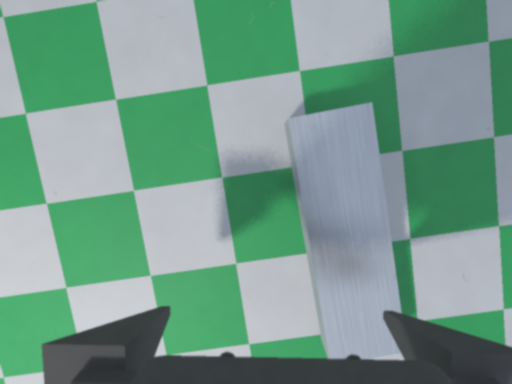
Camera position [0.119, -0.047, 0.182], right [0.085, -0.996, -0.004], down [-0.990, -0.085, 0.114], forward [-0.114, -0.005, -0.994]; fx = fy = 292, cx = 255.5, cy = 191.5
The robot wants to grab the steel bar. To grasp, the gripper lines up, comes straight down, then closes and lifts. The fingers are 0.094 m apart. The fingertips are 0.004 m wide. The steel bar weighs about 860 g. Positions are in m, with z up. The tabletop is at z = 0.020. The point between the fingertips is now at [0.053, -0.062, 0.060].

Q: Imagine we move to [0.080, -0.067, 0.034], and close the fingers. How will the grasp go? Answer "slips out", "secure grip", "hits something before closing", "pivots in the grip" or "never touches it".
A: hits something before closing

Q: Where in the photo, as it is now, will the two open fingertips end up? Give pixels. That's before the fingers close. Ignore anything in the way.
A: [197, 235] and [378, 238]
